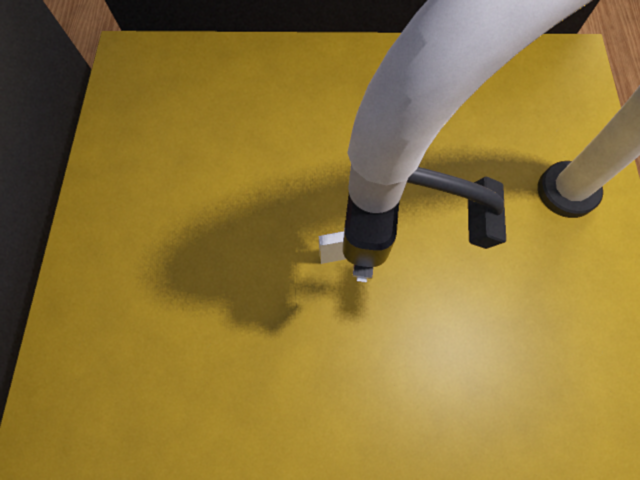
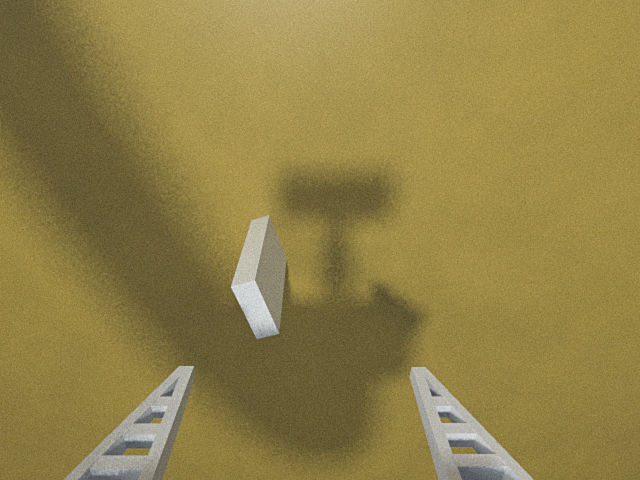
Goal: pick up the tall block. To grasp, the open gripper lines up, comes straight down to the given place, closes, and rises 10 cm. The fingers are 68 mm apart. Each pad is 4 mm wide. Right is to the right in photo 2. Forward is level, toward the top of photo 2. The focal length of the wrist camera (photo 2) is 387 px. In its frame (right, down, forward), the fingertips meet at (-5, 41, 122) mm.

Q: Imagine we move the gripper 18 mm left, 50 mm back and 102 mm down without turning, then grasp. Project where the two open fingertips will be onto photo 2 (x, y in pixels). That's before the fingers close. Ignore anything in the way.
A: (220, 303) and (332, 304)

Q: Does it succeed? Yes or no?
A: Yes
